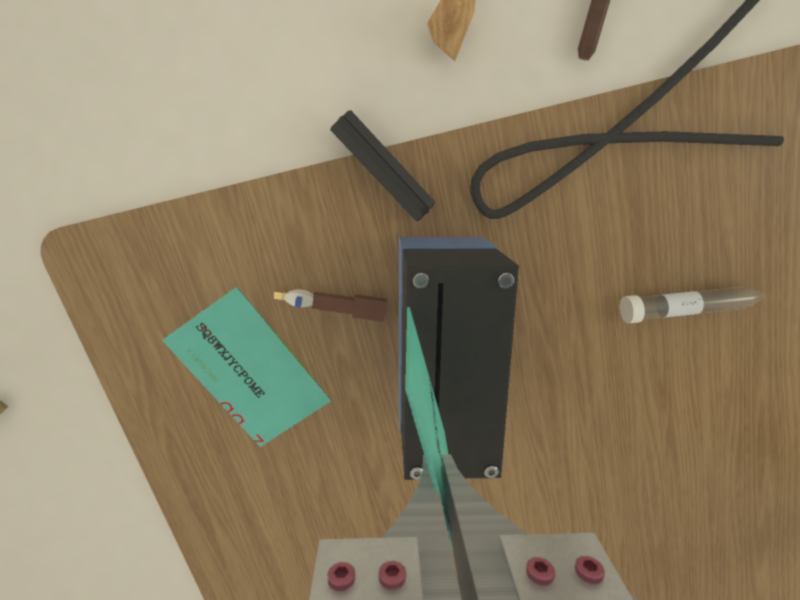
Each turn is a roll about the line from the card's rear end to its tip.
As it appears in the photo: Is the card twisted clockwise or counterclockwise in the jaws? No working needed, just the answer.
counterclockwise
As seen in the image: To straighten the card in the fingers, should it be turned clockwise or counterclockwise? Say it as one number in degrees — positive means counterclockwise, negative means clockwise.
-16
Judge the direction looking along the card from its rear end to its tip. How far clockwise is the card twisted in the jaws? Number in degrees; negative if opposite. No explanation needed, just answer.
-16
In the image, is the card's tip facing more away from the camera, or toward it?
away
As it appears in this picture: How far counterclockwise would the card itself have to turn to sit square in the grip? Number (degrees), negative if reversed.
-16
